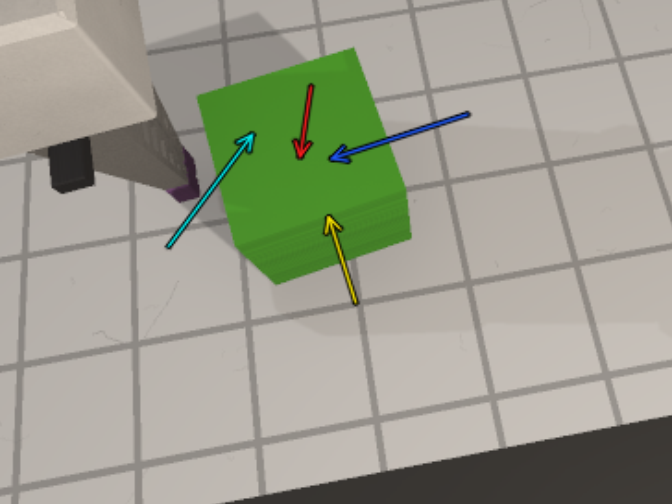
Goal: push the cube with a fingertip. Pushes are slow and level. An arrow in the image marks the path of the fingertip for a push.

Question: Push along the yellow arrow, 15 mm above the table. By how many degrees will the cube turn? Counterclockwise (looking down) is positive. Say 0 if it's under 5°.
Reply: 0
